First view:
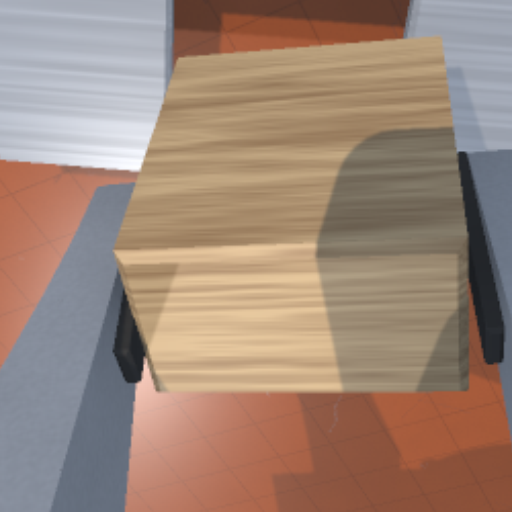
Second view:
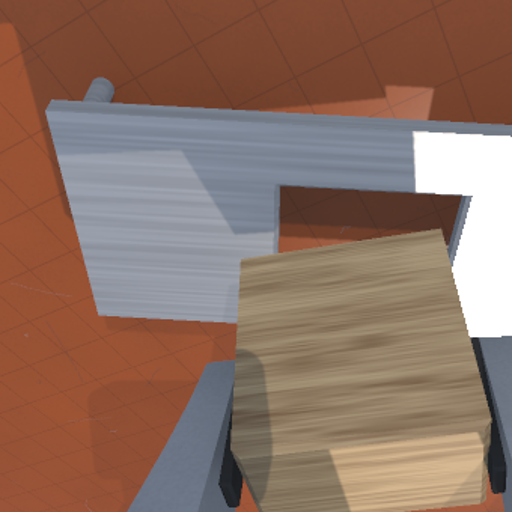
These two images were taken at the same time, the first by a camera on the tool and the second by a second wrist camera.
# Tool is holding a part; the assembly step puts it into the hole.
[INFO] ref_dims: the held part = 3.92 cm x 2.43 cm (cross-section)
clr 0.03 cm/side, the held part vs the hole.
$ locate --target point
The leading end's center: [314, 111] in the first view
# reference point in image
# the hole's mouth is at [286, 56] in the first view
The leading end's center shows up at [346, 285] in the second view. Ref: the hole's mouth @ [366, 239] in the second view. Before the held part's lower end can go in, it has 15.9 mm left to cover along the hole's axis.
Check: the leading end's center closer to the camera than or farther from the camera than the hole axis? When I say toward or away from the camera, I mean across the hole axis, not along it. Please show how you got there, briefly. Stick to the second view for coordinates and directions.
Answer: The second view: leading end at [346, 285], hole at [366, 239]
The first view: leading end at [314, 111], hole at [286, 56]
Let g be the gap along the axis, d the offset away from the second view's camera, and s the offset to the right in the second view
s ≈ -4.6 mm
In the second view it looks 9.1 mm out along the axis: 0.63 g + 0.78 d + 0.02 s = 9.1
In the first view it looks 8.5 mm out along the axis: 0.49 g - 0.87 d + 0.05 s = 8.5
Solving: g = 15.9 mm, d = -1.1 mm
=> closer
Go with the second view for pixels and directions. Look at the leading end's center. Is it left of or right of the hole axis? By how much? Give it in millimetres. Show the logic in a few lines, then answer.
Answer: Leading end at [346, 285], hole at [366, 239]
Gap along the axis ≈ 15.9 mm
Pushed straight in, it lands at [345, 237]
Its miss has a component of 20.6 px left
Scale that way ≈ 4.48 px/mm
Offset = 20.6 / 4.48 = 4.6 mm
=> left, 4.6 mm
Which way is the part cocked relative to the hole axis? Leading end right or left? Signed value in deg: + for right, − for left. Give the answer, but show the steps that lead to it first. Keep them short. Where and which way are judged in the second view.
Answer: Leading end at [346, 285]
30 mm back along its center line: [357, 399]
If it were straight, that would be at [347, 399]
The difference has a component of 10.4 px right
At about 5.62 px/mm, that's 10.4 / 5.62 = 1.9 mm
Its rear end leans asin(1.9 / 30) = 4° that way, so its leading end points left
=> -4
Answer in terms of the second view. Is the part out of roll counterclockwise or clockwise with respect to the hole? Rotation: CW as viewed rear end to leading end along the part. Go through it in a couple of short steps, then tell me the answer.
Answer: Across its leading end, its midline runs from [259, 297] to [435, 272]
Matched to the hole, that would run from [257, 284] to [433, 286]
So it's rolled about 12° counterclockwise
=> counterclockwise
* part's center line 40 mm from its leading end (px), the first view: [298, 287]
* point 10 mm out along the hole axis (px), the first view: [285, 86]
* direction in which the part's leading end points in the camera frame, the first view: [0.14, -0.59, 0.79]
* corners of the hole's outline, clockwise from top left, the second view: [279, 188], [467, 198], [443, 285], [277, 276]
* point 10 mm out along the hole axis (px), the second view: [367, 269]
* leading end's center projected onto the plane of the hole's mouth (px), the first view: [313, 60]
